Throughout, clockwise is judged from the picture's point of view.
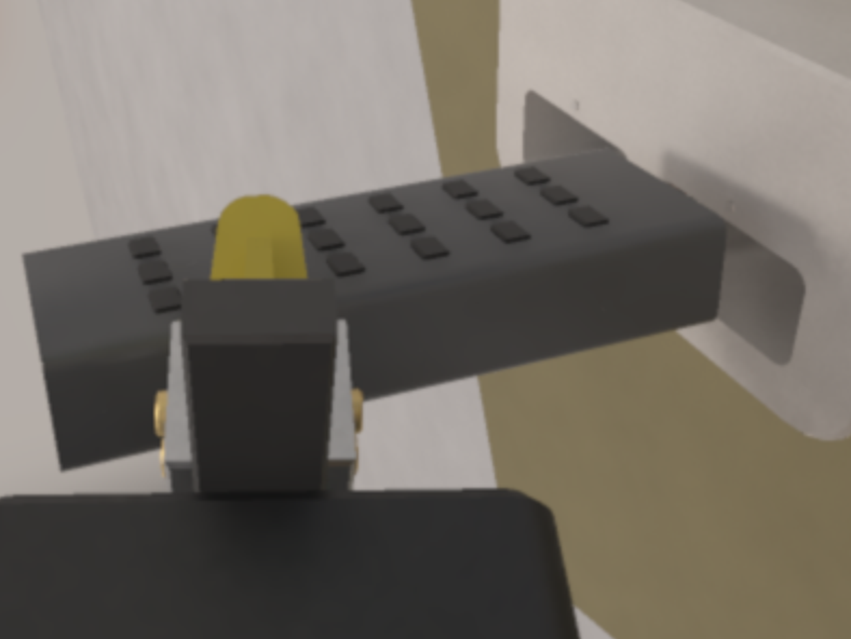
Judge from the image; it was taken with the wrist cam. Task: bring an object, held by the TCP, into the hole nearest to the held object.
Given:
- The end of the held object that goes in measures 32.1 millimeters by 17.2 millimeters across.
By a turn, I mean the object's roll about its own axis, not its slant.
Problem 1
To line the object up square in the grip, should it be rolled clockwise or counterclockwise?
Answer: Clockwise
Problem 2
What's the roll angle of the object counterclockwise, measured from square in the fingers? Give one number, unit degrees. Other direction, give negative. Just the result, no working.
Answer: 22
